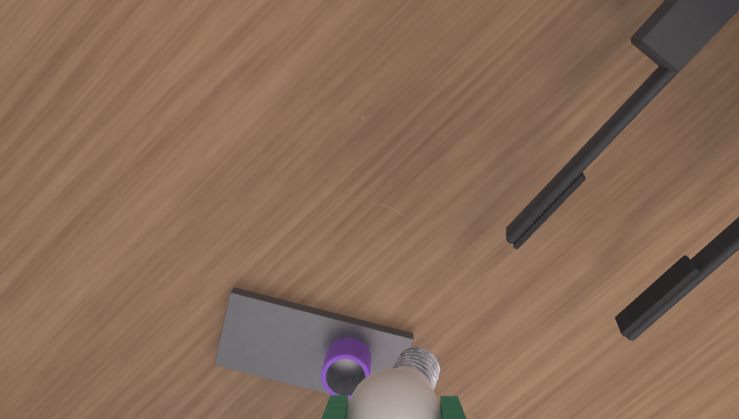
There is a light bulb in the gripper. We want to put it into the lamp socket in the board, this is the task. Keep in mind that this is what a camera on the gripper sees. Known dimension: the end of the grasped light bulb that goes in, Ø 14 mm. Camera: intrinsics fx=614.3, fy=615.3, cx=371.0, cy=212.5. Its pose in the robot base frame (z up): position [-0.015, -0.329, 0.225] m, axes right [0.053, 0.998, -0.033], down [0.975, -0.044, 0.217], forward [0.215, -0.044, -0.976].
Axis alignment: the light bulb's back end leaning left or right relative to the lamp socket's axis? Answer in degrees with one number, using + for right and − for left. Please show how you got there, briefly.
Leading end at (418, 366)
20 mm back along its center line: (402, 399)
If it were straight, that would be at (421, 399)
The difference has a component of 18.6 px left
At about 3.57 px/mm, that's 18.6 / 3.57 = 5.2 mm
Its back end leans asin(5.2 / 20) = 15° that way, so its leading end points right
=> -15
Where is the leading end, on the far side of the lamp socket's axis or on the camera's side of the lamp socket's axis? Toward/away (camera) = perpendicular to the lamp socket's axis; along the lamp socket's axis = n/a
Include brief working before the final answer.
Leading end at (418, 366), lamp socket at (345, 377)
Gap along the axis ≈ 27.2 mm
Pushed straight in, it lands at (415, 331)
Its miss has a component of 49.9 px towards the camera
Scale that way ≈ 2.59 px/mm
Offset = 49.9 / 2.59 = 19.3 mm
=> camera's side
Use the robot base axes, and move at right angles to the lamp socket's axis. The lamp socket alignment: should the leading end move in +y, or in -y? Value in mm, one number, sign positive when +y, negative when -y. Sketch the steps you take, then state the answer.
Move right ≈ -24.3 mm, along [0.09, 1.00, 0.00]
Move away from the camera ≈ 19.3 mm, along [1.00, -0.09, 0.00]
y: -24.3 × 1.0 + 19.3 × -0.09 = -26.0 mm
=> -26.0
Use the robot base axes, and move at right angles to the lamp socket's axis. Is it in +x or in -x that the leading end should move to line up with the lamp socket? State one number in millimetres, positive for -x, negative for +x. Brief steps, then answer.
Move right ≈ -24.3 mm, along [0.09, 1.00, 0.00]
Move away from the camera ≈ 19.3 mm, along [1.00, -0.09, 0.00]
x: -24.3 × 0.09 + 19.3 × 1.0 = 17.1 mm
=> -17.1
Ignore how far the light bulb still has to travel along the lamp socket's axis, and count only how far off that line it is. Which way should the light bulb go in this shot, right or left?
It should go left.
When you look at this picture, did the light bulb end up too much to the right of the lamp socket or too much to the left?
right
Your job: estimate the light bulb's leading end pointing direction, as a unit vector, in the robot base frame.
[0.00, 0.26, -0.97]
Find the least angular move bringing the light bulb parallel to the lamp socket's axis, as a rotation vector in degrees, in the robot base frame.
[-15, 0, 0]
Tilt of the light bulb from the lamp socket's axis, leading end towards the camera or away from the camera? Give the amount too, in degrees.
2 degrees towards
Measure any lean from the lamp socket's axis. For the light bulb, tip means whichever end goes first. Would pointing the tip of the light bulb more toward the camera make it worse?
Yes
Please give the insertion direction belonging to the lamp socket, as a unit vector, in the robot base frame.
[0.00, 0.00, -1.00]
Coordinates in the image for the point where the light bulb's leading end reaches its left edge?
(397, 362)
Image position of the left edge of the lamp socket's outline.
(325, 376)
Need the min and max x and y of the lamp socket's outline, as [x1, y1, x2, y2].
[325, 359, 365, 395]
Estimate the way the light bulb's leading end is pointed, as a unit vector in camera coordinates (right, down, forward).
[0.29, -0.22, 0.93]
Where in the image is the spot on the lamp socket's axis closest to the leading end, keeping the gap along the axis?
(339, 418)
